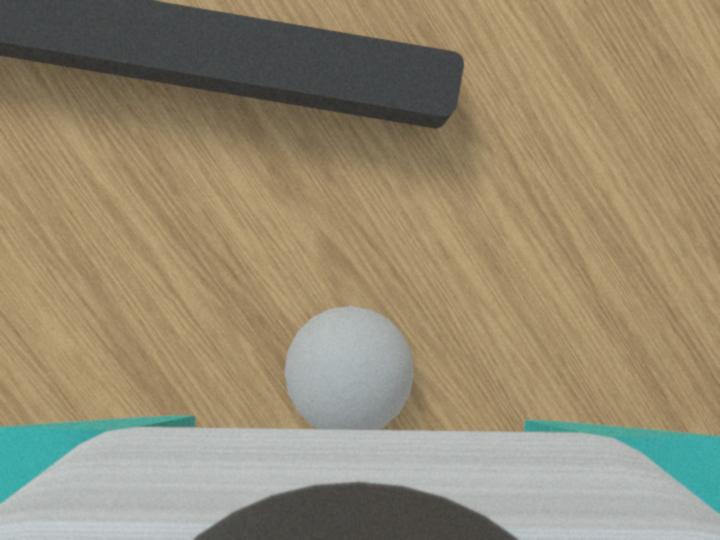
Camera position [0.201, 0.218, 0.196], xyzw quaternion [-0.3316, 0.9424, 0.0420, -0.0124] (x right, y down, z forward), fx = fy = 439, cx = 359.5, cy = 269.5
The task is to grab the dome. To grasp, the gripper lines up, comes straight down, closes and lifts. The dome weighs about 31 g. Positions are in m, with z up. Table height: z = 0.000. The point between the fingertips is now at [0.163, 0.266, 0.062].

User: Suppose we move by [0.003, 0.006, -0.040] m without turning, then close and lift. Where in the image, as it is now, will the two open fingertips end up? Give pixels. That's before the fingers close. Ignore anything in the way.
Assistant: [217, 386] and [472, 390]

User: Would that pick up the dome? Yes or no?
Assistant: No

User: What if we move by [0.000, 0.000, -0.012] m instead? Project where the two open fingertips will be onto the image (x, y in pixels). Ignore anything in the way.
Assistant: [209, 407] and [510, 411]

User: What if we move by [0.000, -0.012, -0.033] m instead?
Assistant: [245, 363] and [513, 366]
